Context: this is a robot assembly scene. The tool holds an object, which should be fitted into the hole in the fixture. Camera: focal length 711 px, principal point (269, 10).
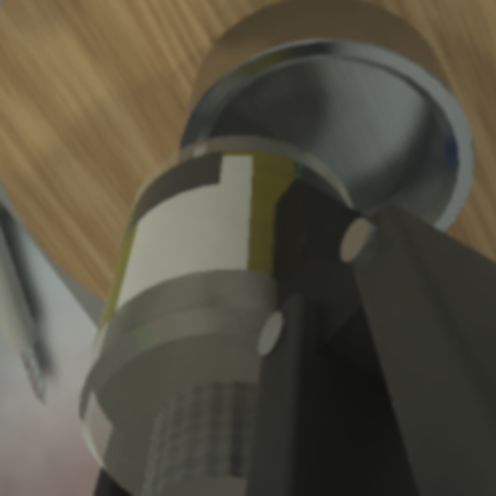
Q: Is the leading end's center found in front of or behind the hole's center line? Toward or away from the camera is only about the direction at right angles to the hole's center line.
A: Behind
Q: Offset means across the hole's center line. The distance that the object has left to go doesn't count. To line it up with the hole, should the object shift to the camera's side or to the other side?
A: the camera's side
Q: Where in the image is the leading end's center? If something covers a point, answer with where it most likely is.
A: (243, 222)
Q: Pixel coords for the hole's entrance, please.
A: (325, 172)
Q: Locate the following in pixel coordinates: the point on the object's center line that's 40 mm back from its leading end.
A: (231, 422)
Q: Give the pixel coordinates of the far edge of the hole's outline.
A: (325, 266)
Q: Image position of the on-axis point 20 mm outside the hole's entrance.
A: (333, 246)
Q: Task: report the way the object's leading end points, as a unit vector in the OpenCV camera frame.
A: [0.01, -0.40, 0.92]
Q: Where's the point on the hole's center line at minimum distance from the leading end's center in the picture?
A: (328, 192)
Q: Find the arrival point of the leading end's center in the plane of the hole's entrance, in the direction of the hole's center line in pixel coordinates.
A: (245, 201)
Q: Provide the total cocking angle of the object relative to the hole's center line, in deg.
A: 0°
